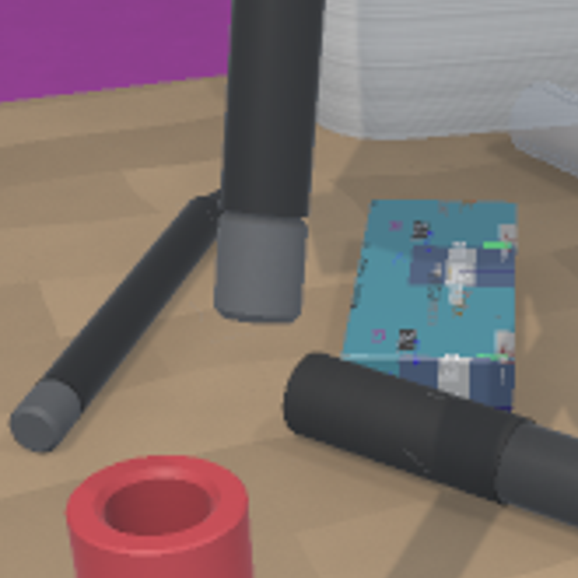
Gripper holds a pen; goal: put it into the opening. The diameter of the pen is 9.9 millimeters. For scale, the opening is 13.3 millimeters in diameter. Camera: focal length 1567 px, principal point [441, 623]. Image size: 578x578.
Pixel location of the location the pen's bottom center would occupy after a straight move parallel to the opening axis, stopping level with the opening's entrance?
[268, 497]
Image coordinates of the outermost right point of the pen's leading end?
[291, 322]
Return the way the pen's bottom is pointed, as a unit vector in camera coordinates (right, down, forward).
[-0.10, 0.95, 0.29]
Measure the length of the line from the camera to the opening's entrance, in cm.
19.5 cm
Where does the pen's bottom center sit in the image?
[256, 319]
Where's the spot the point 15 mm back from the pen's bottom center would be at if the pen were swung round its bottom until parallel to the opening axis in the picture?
[248, 192]
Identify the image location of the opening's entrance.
[157, 500]
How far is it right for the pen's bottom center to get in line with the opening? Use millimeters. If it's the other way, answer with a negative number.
-13.5
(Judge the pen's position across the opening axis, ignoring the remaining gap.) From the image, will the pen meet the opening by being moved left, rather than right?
Yes
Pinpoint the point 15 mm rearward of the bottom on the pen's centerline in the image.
[266, 182]
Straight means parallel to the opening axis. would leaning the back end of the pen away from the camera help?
no
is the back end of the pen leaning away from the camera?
yes
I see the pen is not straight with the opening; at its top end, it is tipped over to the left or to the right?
It is tipped to the right.
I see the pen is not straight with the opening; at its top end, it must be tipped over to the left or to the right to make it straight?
It must be tipped to the left.
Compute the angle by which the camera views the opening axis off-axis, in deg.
57
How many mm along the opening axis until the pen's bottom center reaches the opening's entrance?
23.9 mm
